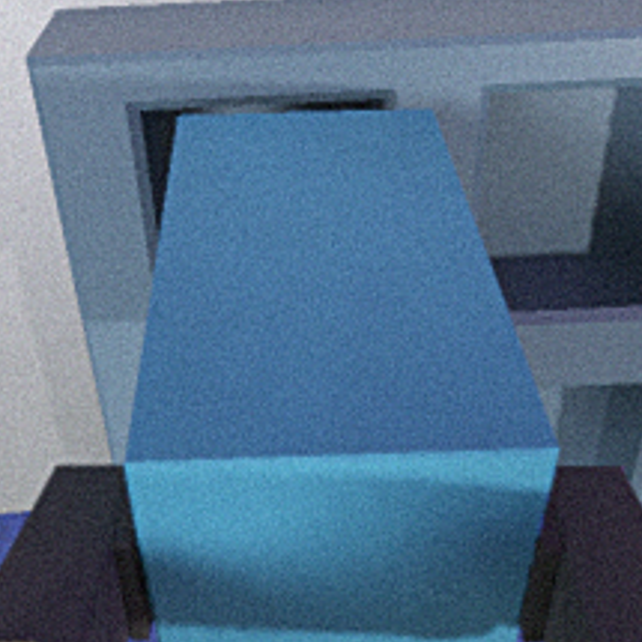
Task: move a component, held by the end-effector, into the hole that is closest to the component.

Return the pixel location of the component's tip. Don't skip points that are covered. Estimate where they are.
(306,231)
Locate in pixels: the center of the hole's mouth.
(268,227)
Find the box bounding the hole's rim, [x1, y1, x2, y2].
[138, 102, 384, 333]
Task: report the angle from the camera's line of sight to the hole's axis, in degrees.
23°
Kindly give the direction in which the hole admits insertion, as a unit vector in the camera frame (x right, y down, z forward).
[-0.03, -0.67, 0.74]
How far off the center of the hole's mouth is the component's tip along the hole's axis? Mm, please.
8.1 mm
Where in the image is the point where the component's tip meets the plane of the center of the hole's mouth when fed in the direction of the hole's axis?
(305,212)
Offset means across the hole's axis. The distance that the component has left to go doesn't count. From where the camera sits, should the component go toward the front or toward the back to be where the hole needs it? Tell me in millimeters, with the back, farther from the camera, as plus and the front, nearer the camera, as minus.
+2.5 mm
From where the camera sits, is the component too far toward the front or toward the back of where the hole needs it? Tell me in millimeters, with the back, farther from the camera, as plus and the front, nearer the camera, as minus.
-2.5 mm
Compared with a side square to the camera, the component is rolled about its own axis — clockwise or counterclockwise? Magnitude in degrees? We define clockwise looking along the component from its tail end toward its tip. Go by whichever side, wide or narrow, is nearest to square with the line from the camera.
clockwise, 4°
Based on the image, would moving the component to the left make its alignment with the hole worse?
No
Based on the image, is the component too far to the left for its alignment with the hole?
No
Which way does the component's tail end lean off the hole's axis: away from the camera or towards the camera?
away
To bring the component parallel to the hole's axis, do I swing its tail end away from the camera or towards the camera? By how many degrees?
towards, 2°
